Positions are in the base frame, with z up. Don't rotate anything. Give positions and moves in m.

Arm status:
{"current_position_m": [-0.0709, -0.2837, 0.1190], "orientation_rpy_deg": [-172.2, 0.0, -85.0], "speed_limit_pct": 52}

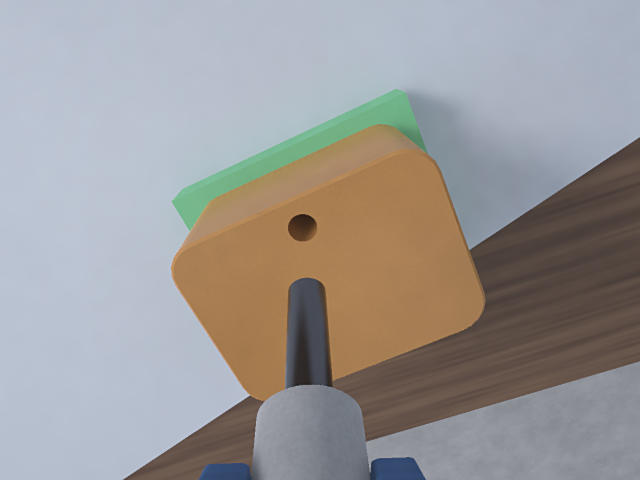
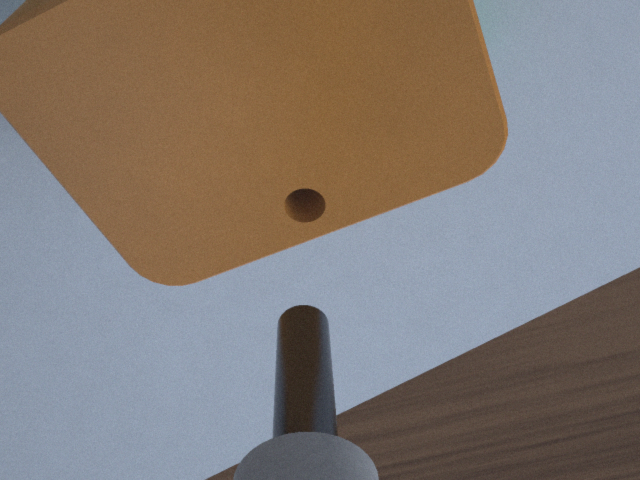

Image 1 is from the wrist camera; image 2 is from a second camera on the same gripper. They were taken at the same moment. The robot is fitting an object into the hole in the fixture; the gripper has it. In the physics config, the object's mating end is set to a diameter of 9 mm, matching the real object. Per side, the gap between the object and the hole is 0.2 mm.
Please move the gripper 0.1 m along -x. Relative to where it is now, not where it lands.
[-0.1000, 0.0000, 0.0000]
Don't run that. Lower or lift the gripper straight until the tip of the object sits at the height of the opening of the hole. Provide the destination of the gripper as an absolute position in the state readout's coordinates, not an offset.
[-0.0709, -0.2837, 0.0802]
